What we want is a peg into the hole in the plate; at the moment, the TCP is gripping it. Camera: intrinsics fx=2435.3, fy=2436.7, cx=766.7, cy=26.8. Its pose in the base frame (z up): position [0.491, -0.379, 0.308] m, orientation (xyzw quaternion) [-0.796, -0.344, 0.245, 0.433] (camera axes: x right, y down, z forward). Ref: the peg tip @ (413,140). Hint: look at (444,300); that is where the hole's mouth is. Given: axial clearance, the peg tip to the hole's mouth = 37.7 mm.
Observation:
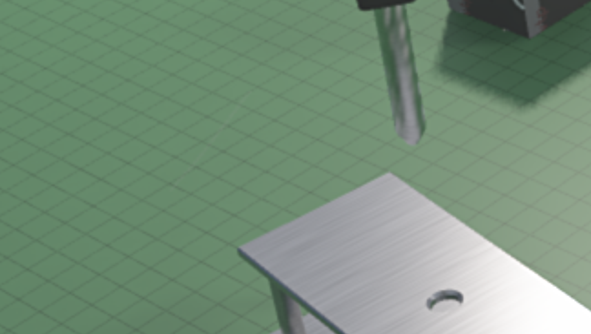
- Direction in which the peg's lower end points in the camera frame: [0.03, 0.75, 0.66]
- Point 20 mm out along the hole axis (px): (428,217)
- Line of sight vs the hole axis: 55°
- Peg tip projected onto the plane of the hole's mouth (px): (444,301)
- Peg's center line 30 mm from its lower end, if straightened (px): (385,3)
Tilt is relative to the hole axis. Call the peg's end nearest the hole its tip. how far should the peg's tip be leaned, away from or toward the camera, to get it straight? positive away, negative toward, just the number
-12°
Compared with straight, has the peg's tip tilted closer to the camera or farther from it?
Farther from the camera.
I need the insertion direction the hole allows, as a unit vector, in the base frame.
[0.00, 0.00, -1.00]
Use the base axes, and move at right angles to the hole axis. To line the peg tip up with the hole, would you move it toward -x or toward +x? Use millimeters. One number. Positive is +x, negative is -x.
0.0
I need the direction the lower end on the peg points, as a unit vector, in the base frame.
[-0.19, 0.08, -0.98]
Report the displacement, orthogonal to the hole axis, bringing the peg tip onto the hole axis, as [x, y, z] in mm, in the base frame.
[0.0, 0.0, 0.0]
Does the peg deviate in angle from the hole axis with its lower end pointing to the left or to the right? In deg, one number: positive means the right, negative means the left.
-1
